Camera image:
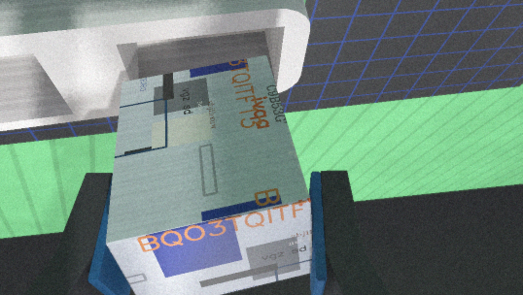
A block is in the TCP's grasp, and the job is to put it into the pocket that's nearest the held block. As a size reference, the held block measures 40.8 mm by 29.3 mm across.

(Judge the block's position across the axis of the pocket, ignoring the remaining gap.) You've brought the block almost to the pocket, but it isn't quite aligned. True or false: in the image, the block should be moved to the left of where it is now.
False
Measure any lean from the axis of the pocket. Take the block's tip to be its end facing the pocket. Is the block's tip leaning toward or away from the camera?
It's leaning away from the camera.
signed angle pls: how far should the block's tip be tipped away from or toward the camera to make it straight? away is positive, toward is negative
-21°
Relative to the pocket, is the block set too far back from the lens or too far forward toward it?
Too far forward toward the lens, 1.7 mm.
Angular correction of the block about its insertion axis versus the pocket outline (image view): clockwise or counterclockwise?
clockwise
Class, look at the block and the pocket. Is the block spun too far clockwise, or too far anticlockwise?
anticlockwise
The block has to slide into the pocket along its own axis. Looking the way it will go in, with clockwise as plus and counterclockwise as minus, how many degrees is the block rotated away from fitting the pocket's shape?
-5°
